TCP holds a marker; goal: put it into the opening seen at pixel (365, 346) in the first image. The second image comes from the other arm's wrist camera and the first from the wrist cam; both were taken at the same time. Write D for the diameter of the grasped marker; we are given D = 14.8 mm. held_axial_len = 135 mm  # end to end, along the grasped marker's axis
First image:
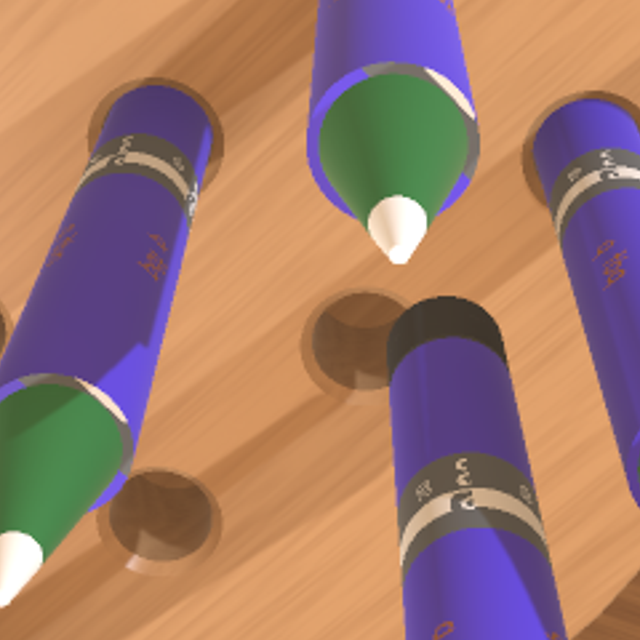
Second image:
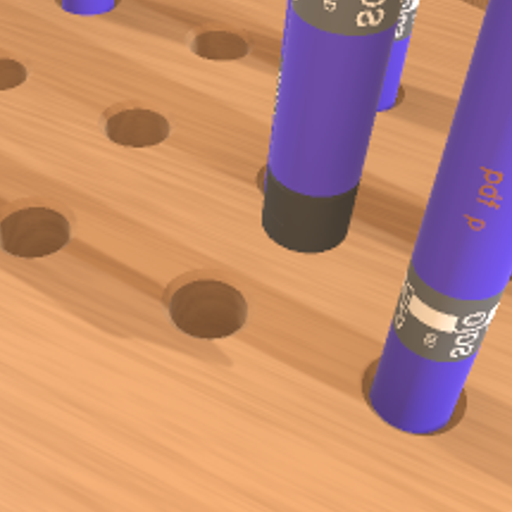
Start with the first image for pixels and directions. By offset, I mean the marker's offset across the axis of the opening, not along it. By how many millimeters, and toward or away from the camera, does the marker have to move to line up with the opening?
11.8 mm away from the camera.

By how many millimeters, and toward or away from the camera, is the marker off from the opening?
11.8 mm toward the camera.

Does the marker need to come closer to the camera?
No.

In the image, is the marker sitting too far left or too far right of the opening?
Right

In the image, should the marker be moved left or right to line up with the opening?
Left

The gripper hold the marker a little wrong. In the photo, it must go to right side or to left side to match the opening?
Left side
